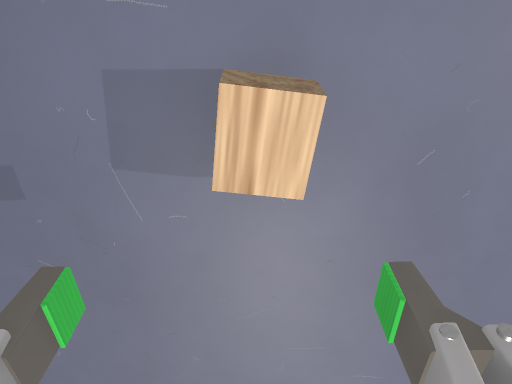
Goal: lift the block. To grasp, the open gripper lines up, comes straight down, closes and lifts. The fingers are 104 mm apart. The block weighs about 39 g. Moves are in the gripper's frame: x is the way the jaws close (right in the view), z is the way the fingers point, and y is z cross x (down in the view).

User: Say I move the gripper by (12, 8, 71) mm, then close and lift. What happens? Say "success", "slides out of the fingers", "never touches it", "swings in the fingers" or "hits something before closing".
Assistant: slides out of the fingers
